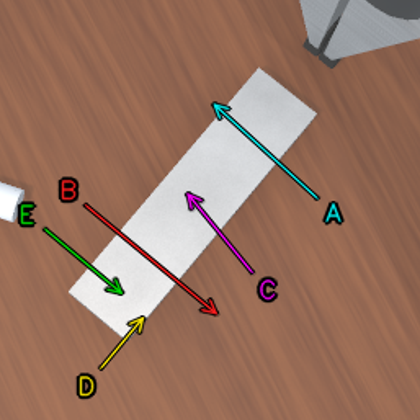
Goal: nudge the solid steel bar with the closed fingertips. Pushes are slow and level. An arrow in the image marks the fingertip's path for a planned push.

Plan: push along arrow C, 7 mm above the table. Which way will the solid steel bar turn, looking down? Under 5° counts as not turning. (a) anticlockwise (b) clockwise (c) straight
c
